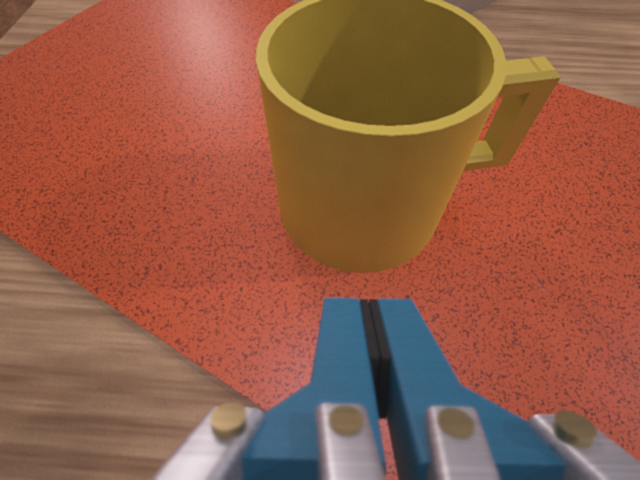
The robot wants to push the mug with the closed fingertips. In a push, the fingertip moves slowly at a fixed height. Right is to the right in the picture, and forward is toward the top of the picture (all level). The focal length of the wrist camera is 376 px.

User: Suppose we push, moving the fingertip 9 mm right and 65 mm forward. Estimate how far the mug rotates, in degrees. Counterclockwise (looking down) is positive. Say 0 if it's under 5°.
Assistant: 0

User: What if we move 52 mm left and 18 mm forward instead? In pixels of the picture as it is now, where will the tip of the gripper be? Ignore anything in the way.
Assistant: (162, 257)

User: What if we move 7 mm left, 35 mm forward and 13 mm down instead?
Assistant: (332, 229)

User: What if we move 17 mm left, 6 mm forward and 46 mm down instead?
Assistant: (302, 354)
